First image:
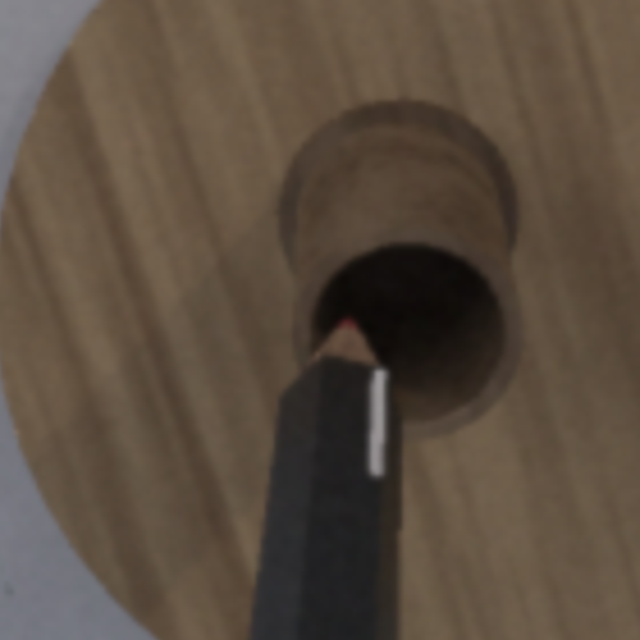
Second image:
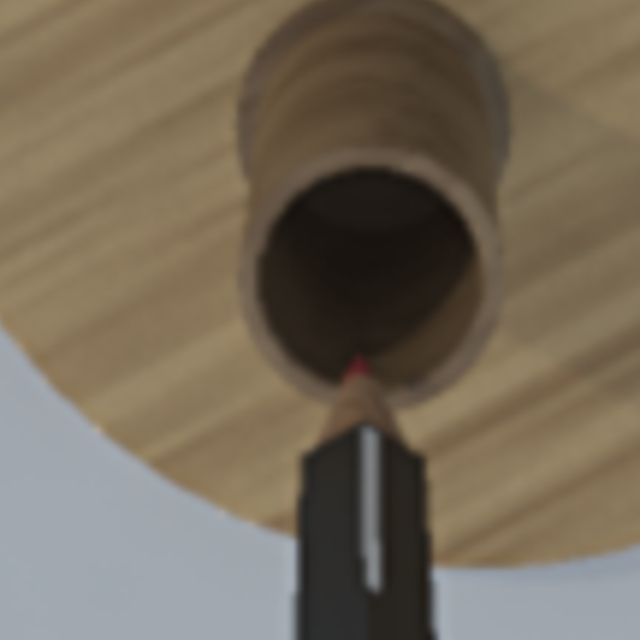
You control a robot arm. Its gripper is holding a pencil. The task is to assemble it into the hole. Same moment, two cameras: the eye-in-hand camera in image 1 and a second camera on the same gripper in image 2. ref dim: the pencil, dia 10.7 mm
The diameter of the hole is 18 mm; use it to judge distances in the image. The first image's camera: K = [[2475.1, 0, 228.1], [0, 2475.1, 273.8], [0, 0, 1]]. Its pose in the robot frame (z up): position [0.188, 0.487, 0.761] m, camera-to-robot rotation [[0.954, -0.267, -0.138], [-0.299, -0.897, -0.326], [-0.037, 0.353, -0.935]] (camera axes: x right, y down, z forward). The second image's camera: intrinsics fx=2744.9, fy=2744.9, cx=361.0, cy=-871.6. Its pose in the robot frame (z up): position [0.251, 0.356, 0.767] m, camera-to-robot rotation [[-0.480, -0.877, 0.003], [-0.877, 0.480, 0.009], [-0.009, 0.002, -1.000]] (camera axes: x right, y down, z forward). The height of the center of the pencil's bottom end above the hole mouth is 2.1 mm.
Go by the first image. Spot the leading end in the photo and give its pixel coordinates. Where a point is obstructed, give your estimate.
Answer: (347, 324)
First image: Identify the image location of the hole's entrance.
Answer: (407, 336)
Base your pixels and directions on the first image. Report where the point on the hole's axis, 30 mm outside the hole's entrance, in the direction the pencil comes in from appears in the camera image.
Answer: (419, 475)
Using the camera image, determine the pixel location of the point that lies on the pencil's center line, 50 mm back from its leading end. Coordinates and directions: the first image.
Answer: (328, 583)
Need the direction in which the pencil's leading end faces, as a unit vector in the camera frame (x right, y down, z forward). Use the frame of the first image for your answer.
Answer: [0.07, -0.36, 0.93]
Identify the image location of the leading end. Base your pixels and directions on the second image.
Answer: (360, 365)
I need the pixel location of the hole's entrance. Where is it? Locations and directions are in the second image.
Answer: (371, 280)
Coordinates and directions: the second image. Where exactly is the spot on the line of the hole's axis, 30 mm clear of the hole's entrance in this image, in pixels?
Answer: (369, 462)
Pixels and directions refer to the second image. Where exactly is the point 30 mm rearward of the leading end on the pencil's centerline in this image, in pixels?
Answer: (363, 578)
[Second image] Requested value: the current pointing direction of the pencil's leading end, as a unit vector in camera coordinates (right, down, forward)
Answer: [-0.01, -0.04, 1.00]
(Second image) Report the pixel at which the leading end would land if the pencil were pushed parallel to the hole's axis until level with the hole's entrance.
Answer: (360, 353)
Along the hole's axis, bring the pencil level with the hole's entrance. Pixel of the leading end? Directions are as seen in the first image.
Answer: (347, 315)
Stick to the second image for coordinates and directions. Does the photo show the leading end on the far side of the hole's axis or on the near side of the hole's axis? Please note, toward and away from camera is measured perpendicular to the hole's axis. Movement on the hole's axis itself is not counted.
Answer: far side
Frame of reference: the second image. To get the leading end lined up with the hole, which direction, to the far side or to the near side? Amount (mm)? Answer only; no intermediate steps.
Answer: near side, 5.9 mm
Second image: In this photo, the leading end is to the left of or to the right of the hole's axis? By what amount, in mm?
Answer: left, 0.8 mm
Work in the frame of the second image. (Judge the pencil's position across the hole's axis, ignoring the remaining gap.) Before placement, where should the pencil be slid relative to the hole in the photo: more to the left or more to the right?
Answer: It should be slid more to the right.
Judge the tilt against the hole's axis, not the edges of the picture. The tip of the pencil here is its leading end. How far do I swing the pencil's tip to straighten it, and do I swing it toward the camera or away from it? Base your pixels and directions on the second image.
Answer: 1.9°, away from the camera
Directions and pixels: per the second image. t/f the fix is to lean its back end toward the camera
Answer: true
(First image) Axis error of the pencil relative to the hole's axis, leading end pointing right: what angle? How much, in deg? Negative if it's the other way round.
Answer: 2.1
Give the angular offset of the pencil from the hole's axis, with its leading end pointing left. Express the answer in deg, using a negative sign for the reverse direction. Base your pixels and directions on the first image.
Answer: -2.1
